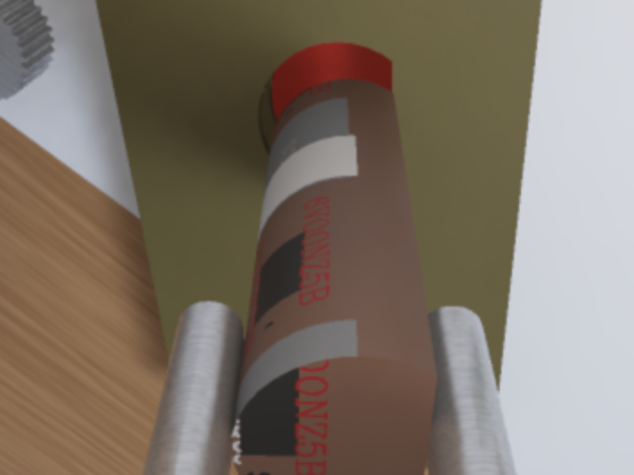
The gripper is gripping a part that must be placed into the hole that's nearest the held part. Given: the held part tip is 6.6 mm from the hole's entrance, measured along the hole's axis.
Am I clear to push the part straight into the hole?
Not yet. Swing the part's back end 8° to the left and 3° away from the viewer, pivoting on its leading end. Roll it 4° anticlockwise, as seen from its back end. Shift the part 3.4 mm to the left and 3.5 mm toward the viewer. Then push it straight in.
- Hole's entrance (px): (340, 126)
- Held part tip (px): (346, 152)
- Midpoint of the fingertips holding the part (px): (330, 342)
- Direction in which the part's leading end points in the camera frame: [0.01, -0.61, 0.79]
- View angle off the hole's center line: 26°
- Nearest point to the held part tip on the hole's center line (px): (337, 136)
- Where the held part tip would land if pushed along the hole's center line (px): (349, 141)
